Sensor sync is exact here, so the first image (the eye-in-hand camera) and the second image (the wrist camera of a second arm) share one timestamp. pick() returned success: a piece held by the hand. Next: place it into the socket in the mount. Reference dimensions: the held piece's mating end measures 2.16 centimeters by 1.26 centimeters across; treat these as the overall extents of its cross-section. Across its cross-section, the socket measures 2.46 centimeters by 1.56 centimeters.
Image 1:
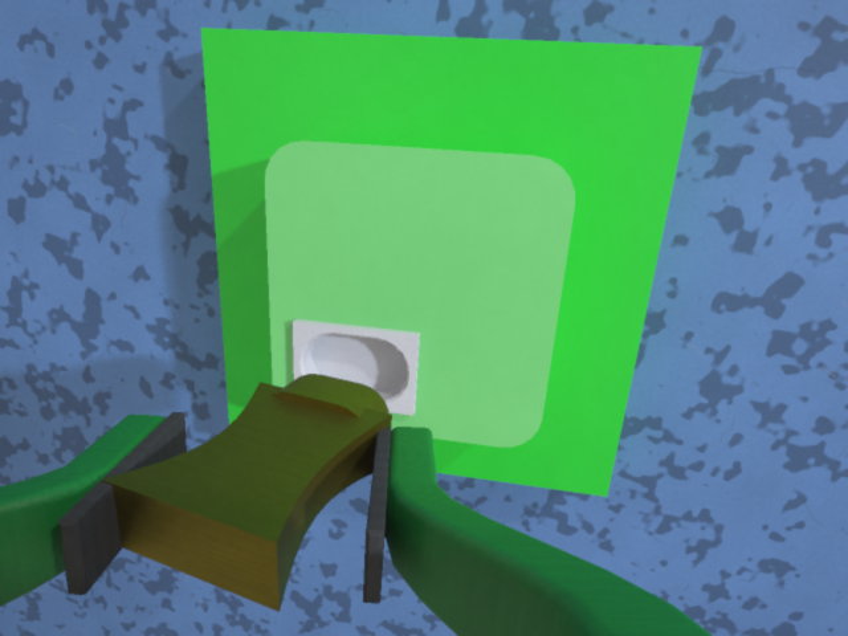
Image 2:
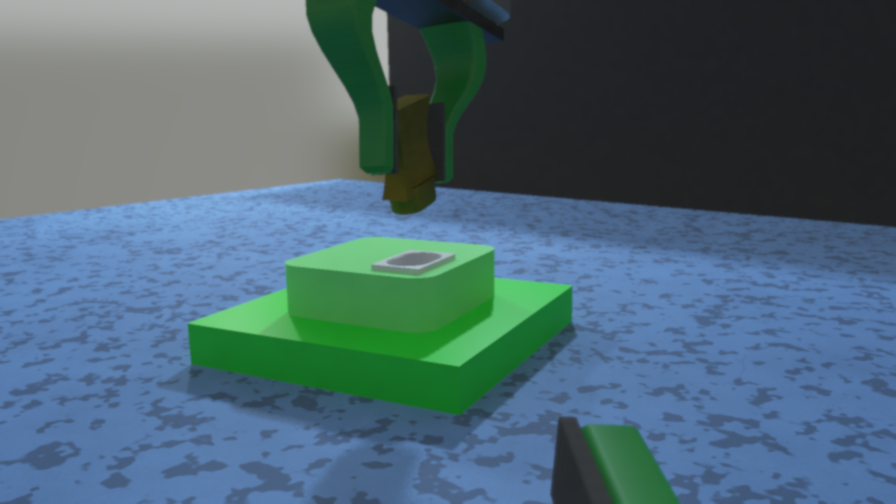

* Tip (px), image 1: (340, 407)
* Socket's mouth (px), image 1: (353, 369)
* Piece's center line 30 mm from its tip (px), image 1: (232, 502)
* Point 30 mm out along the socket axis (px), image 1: (305, 439)
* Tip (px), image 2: (414, 205)
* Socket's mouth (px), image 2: (414, 258)
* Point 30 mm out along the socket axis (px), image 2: (412, 178)
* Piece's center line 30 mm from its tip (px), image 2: (403, 125)
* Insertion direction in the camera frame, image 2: [0.02, 0.98, 0.20]
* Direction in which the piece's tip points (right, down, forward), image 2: [0.11, 0.92, 0.37]
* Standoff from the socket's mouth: 19.6 mm
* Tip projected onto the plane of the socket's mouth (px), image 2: (415, 257)
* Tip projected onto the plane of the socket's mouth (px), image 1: (366, 366)

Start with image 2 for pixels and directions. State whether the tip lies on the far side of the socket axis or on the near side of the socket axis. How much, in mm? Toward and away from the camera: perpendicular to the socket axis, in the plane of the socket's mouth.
Far side, 3.1 mm

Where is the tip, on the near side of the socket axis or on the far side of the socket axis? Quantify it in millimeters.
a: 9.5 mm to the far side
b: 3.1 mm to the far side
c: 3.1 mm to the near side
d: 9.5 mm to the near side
b

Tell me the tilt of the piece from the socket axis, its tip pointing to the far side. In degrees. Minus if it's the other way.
10

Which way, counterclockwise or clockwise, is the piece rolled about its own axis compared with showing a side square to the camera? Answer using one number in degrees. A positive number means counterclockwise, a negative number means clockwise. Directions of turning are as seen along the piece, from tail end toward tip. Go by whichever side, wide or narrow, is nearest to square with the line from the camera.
-31

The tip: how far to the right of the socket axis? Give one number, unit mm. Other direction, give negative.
0.5

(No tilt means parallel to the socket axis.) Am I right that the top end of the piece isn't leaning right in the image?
Yes

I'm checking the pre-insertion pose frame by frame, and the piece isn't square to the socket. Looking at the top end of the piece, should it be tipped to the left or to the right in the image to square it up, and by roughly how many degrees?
To the right, about 6°

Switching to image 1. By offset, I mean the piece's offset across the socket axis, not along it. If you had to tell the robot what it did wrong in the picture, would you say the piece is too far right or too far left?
I'd say it's too far right.
